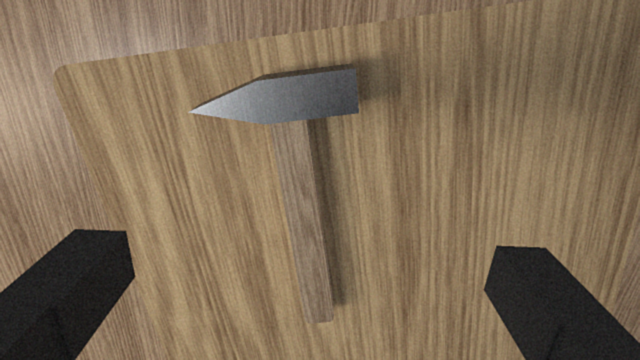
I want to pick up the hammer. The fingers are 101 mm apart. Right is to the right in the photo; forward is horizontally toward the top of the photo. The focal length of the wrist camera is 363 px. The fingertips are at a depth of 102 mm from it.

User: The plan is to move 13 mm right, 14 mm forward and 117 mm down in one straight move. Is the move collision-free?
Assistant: No

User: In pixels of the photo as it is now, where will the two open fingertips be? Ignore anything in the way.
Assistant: [249, 108] and [429, 116]

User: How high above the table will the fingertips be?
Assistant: 8 mm

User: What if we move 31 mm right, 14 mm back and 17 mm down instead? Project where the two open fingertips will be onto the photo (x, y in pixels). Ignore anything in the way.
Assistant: [256, 258] and [552, 269]

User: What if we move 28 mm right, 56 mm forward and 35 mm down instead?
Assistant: [238, 35] and [565, 50]
